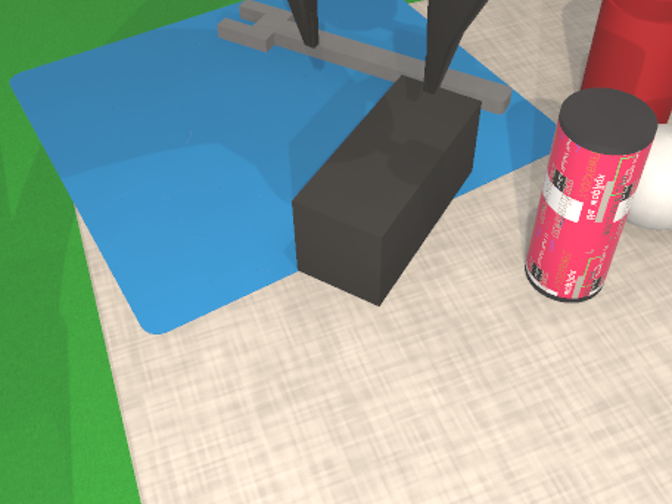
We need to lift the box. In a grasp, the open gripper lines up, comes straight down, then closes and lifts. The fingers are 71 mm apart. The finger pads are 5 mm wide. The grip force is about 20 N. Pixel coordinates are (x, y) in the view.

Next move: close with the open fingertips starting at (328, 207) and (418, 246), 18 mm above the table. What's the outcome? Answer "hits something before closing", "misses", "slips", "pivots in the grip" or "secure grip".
secure grip
